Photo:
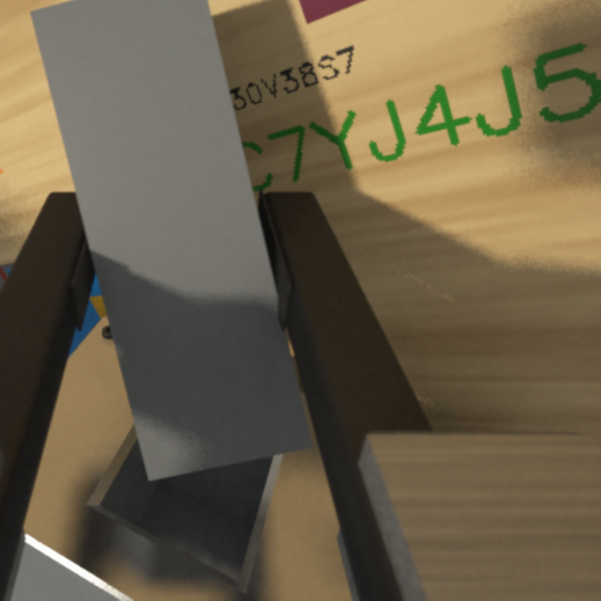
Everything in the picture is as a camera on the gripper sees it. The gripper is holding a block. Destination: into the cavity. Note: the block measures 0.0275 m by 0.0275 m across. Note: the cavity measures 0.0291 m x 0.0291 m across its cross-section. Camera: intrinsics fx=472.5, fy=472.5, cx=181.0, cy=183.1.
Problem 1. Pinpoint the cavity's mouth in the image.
(195, 465)
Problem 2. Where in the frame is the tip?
(225, 417)
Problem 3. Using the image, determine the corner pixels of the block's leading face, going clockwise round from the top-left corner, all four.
(162, 396), (283, 370), (313, 447), (148, 480)
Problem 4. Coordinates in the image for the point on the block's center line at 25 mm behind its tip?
(195, 293)
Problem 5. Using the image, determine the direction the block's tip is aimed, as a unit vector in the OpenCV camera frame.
[0.24, 0.97, 0.05]
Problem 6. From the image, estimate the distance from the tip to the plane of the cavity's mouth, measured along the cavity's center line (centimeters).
1.72
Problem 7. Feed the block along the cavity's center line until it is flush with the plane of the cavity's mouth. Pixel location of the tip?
(218, 469)
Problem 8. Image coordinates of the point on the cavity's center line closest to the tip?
(200, 413)
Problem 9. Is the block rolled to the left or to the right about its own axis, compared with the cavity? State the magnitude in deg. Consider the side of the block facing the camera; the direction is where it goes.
24° right
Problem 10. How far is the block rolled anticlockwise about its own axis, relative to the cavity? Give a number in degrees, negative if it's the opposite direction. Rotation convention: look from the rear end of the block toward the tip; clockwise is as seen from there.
24
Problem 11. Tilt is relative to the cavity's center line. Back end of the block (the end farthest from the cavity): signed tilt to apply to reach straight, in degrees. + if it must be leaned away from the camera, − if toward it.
-24°
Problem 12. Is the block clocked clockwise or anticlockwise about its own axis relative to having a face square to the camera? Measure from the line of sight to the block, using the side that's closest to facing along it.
clockwise
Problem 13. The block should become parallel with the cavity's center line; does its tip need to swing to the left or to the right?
left
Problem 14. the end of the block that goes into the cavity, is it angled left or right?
right
